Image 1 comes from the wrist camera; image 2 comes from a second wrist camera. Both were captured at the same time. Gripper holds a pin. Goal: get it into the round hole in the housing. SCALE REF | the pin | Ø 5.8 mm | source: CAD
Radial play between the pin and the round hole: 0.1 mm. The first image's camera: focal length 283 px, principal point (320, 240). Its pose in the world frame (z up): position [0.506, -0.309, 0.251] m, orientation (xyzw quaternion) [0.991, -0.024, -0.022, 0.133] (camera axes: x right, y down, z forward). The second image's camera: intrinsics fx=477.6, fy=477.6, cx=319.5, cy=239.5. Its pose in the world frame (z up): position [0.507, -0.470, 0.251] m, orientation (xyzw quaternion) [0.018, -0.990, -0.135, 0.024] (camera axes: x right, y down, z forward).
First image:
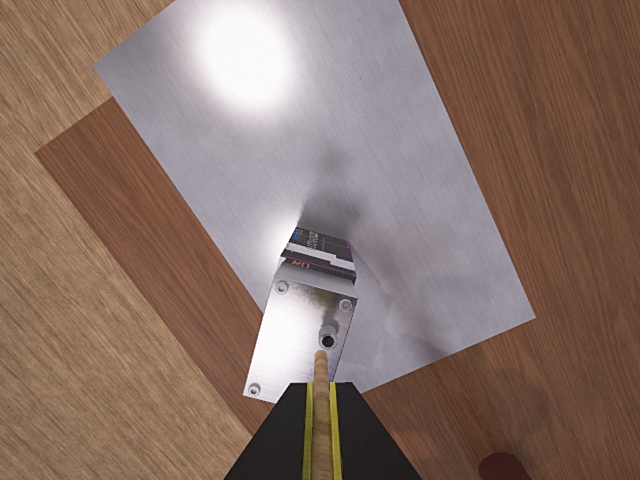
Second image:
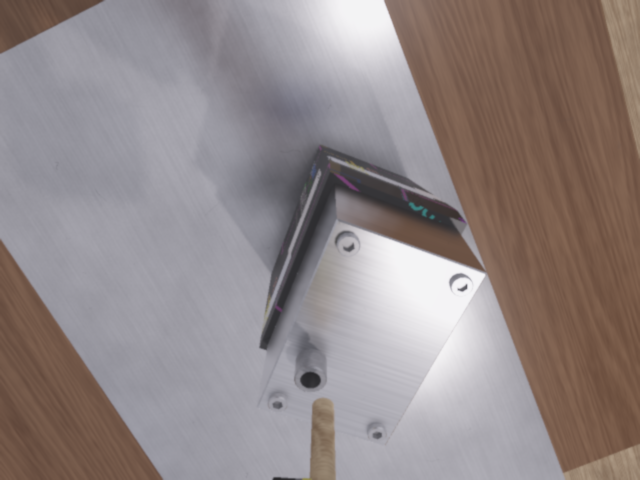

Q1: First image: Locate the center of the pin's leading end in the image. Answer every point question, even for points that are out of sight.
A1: (321, 355)
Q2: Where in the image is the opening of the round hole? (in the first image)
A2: (328, 341)
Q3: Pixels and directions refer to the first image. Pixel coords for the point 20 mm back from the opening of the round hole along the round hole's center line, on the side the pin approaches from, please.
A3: (329, 364)
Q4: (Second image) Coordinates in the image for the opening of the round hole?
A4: (310, 380)
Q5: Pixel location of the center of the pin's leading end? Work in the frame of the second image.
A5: (323, 404)
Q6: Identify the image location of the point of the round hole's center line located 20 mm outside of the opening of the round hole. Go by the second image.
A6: (308, 433)
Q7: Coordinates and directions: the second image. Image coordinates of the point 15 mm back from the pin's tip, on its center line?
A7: (322, 449)
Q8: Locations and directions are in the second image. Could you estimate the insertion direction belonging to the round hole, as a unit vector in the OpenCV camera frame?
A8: [0.01, -0.40, 0.92]
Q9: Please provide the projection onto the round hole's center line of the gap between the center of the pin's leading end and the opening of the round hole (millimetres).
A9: 10.5
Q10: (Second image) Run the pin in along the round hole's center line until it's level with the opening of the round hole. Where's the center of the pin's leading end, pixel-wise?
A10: (323, 378)
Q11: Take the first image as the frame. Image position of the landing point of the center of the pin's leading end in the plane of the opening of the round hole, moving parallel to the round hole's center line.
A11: (320, 343)
